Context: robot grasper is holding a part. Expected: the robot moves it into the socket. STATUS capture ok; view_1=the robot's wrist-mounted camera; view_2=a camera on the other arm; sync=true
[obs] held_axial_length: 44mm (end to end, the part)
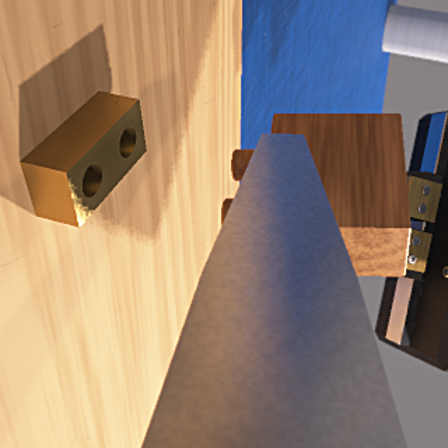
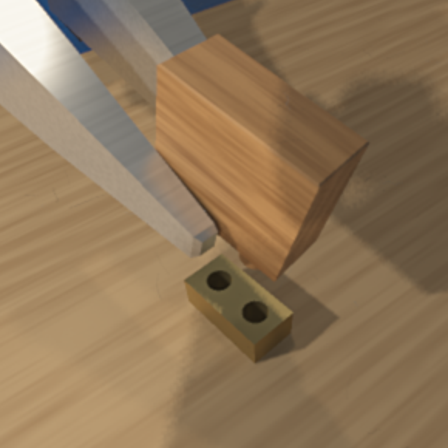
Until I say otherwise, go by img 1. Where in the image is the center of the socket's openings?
[110, 160]
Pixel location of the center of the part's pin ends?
[229, 189]
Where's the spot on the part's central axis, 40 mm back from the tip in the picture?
[387, 190]
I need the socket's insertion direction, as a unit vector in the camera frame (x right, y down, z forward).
[-0.95, -0.21, 0.23]
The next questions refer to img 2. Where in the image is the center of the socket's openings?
[236, 295]
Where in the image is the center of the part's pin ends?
[229, 236]
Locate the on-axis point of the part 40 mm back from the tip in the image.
[259, 119]
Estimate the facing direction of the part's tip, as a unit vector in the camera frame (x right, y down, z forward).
[-0.18, 0.48, 0.86]
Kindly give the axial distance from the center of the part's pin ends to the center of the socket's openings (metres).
0.0324 m
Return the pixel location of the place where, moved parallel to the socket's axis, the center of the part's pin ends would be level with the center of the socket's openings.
[235, 304]
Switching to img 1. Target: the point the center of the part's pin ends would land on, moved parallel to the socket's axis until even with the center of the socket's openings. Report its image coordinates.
[116, 163]
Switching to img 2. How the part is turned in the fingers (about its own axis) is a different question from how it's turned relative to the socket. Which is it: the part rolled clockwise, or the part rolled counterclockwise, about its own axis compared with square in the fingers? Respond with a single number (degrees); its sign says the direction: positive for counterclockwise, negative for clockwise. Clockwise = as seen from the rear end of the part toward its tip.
+7
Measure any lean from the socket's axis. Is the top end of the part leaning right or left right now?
Right
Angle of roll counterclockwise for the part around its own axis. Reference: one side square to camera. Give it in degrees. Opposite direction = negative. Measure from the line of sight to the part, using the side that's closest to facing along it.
-30
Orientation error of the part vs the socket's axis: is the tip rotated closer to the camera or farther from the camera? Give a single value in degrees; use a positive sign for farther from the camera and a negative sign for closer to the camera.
+8
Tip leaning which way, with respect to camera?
Away from the camera.
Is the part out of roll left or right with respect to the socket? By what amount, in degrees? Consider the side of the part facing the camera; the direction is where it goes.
Right, 7°
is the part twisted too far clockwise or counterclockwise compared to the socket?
counterclockwise
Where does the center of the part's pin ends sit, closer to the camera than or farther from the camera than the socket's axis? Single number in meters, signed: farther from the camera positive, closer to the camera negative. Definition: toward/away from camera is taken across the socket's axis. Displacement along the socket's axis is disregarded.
-0.0033
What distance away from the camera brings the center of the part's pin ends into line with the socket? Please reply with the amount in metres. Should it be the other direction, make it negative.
+0.0033
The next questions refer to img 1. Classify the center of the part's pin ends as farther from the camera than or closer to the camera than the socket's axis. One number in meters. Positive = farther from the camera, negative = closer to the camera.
+0.0033
